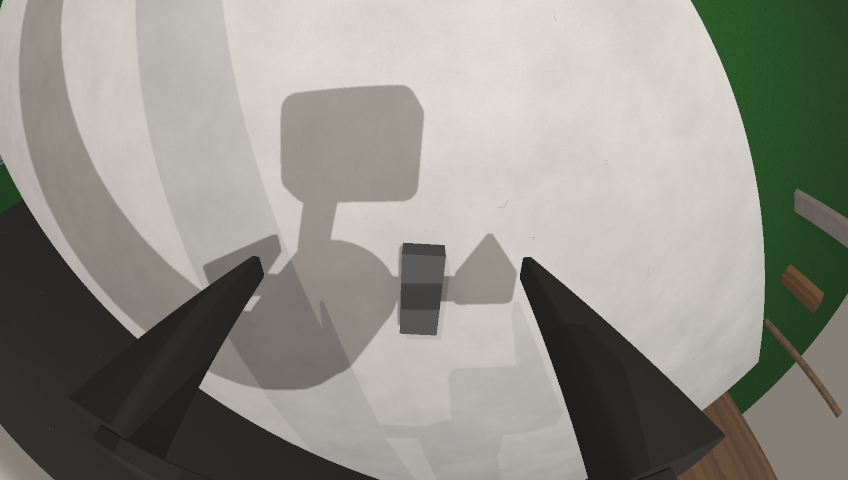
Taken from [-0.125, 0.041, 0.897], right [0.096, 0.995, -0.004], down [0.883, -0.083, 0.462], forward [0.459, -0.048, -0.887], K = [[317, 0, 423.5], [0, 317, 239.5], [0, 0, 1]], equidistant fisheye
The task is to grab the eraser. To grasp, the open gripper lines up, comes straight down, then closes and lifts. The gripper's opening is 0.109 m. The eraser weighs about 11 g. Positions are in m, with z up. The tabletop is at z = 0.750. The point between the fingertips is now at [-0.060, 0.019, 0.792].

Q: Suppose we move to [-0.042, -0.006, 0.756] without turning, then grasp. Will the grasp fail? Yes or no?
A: Yes

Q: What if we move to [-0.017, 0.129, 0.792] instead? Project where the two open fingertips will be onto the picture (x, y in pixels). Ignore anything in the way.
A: [518, 326] and [685, 308]

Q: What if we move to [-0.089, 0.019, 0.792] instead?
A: [240, 203] and [524, 199]

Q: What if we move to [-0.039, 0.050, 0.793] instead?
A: [338, 302] and [581, 298]

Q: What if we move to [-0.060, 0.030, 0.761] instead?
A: [307, 231] and [527, 230]

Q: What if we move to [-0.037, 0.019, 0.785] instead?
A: [284, 298] and [513, 300]

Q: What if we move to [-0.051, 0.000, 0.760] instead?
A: [264, 250] and [467, 251]
